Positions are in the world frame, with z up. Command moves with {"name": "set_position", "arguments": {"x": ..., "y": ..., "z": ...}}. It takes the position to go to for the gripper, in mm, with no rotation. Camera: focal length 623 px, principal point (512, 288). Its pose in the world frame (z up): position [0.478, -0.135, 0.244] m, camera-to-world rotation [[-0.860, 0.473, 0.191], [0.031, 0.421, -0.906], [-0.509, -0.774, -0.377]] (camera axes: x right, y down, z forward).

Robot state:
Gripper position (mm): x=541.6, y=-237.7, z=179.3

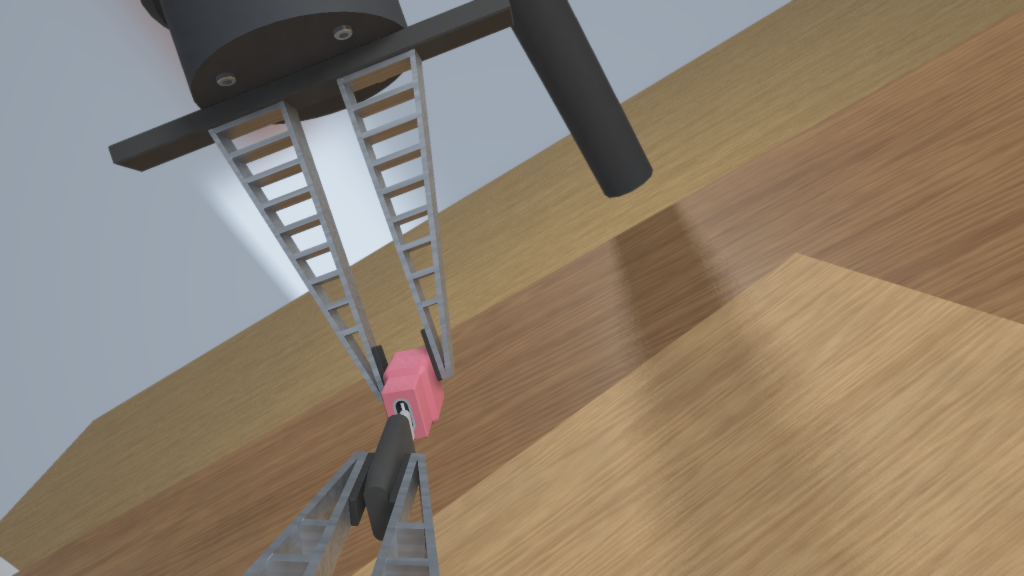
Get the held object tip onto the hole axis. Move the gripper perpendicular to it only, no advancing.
{"name": "set_position", "arguments": {"x": 546.7, "y": -237.4, "z": 177.0}}
